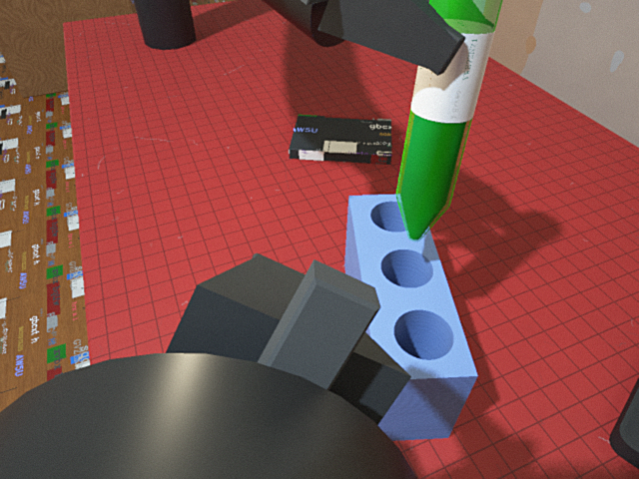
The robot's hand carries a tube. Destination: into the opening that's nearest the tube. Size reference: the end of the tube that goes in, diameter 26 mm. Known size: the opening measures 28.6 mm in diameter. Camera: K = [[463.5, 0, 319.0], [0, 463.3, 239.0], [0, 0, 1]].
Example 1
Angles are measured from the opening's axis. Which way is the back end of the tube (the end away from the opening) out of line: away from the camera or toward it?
Away from the camera
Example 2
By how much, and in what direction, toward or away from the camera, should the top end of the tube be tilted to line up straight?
9° toward the camera
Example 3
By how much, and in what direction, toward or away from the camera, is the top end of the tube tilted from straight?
9° away from the camera
